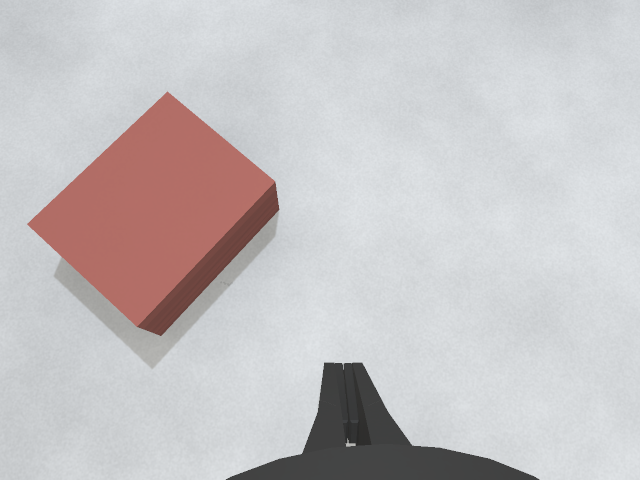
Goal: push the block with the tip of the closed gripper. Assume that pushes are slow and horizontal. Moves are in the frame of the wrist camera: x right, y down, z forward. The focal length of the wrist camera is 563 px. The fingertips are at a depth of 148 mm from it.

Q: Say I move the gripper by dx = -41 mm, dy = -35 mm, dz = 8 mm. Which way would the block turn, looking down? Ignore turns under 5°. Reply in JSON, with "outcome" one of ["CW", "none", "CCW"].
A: {"outcome": "none"}
